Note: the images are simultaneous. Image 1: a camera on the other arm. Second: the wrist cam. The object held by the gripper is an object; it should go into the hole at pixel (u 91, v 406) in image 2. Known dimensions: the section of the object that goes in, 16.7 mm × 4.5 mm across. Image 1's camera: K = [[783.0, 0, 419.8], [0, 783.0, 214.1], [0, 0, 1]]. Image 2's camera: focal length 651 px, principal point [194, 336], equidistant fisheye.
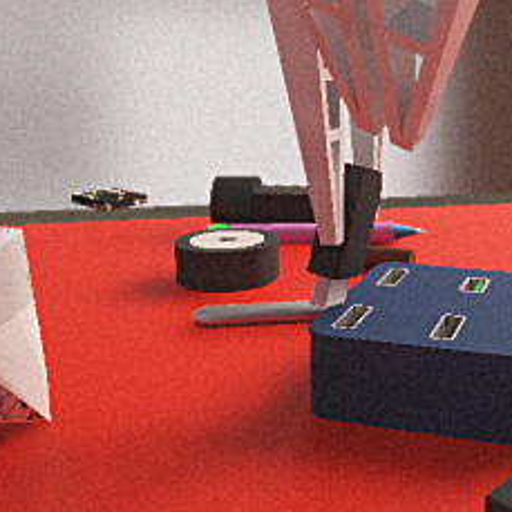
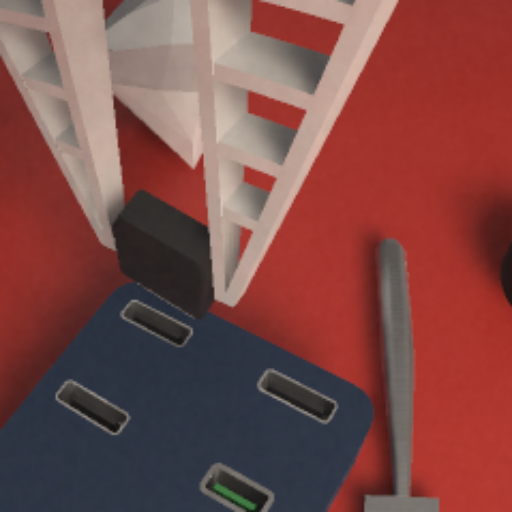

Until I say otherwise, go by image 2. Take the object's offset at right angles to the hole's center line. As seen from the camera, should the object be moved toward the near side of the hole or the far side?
near
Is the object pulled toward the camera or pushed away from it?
pushed
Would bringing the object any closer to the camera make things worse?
No
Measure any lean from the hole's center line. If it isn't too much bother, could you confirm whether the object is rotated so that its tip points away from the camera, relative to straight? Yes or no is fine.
Yes
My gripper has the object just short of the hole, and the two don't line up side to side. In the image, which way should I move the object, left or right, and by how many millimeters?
Left, 25 mm
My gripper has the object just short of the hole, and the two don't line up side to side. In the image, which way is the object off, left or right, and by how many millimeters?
Right, 25 mm
